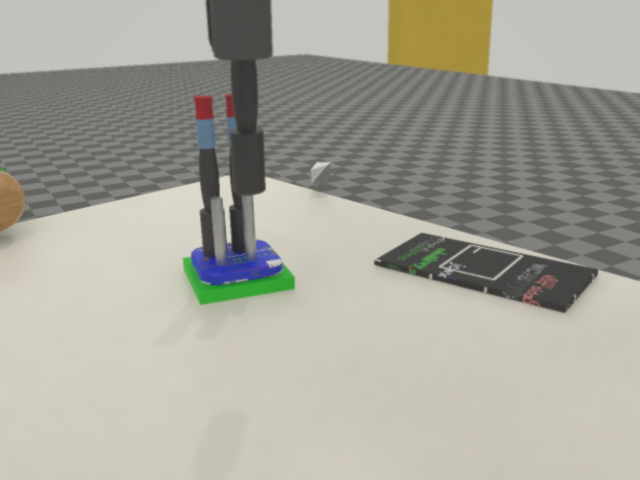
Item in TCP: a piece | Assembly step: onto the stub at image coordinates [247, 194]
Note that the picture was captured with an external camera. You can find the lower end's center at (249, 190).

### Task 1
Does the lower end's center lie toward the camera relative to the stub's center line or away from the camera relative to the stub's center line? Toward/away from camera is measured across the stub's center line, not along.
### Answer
Toward

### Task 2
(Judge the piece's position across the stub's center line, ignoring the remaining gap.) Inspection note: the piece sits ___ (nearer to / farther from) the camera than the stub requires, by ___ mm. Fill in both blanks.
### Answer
Nearer to, 62 mm

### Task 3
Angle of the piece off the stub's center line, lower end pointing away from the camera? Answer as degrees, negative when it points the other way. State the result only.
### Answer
3

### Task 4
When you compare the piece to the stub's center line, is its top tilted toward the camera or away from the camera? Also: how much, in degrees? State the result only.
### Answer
Toward, 3°

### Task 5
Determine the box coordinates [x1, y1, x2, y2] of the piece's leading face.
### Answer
[233, 185, 265, 195]

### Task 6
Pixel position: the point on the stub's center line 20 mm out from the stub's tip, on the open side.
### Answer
(245, 153)

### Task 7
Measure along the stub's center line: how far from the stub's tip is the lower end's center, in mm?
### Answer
19 mm

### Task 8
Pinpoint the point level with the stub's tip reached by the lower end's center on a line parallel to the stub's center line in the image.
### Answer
(252, 238)

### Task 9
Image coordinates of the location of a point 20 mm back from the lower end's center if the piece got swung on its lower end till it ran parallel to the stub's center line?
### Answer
(246, 137)

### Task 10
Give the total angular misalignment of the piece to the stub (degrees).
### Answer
3°
